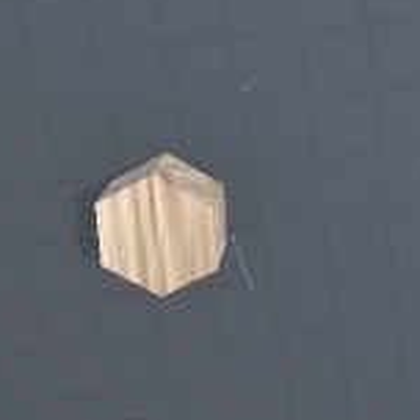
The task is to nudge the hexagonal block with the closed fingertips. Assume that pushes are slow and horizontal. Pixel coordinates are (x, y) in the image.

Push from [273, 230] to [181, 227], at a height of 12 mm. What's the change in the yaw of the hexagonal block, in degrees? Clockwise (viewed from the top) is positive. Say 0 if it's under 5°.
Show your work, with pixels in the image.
In the image, it goes mostly left.
The center of mass is at [163, 224].
The push's line passes through the center of mass.
Pushing left, through the center of mass, slides it with almost no turn.
Answer: 0
